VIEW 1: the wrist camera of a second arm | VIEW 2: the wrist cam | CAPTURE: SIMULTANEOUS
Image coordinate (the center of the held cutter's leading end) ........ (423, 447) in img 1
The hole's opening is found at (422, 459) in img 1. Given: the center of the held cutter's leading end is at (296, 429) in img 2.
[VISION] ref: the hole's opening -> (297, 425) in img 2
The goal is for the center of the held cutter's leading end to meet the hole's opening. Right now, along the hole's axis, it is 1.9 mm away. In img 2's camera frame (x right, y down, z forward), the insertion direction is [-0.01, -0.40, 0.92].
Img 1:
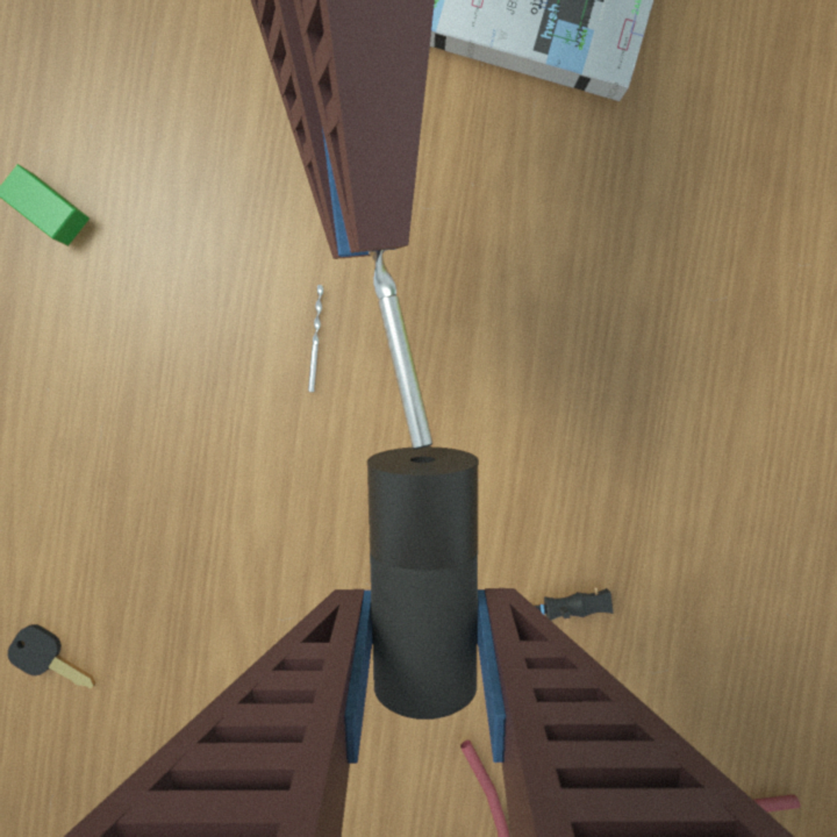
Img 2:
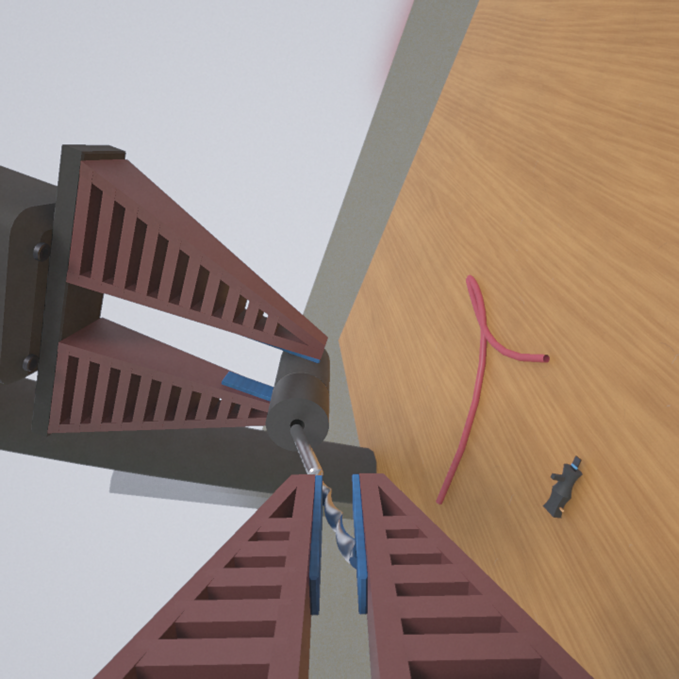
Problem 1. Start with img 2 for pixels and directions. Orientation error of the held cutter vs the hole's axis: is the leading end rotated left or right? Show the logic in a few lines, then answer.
Leading end at (296, 429)
50 mm back along its center line: (354, 562)
If it were straight, that would be at (274, 607)
The difference has a component of 74.1 px right
At about 6.24 px/mm, that's 74.1 / 6.24 = 11.9 mm
Its back end leans asin(11.9 / 50) = 14° that way, so its leading end points left
So: Left

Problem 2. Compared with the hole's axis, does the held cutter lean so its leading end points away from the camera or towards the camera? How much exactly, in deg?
Away, 11°

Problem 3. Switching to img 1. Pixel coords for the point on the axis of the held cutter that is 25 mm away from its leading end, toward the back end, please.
(383, 281)

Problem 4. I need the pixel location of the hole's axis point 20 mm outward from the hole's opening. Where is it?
(421, 322)

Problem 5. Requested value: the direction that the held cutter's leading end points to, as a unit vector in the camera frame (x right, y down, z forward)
[0.23, 0.97, -0.02]

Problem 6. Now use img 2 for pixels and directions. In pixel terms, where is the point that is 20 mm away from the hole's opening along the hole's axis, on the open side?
(291, 476)

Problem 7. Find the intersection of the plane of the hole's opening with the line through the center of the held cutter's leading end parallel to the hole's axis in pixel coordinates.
(296, 425)

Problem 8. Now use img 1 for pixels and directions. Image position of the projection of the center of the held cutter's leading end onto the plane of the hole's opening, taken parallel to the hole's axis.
(423, 459)

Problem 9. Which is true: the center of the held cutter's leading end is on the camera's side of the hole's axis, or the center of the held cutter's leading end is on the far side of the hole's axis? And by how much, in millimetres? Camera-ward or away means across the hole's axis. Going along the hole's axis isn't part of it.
Camera's side, 0.2 mm

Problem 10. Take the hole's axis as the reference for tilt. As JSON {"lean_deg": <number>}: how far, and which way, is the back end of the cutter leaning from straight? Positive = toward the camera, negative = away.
{"lean_deg": -12}
